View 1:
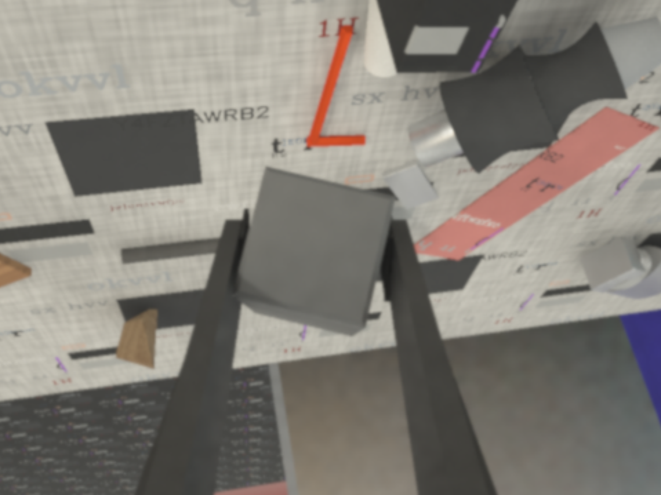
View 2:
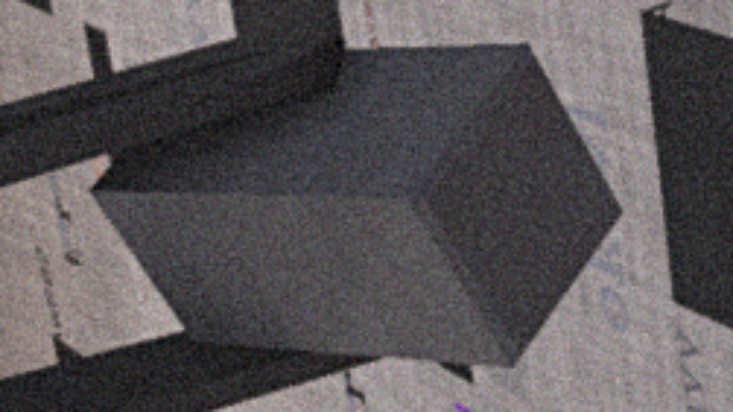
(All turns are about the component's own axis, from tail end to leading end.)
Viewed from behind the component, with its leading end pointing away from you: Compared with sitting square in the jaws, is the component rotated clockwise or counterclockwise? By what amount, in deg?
14° clockwise
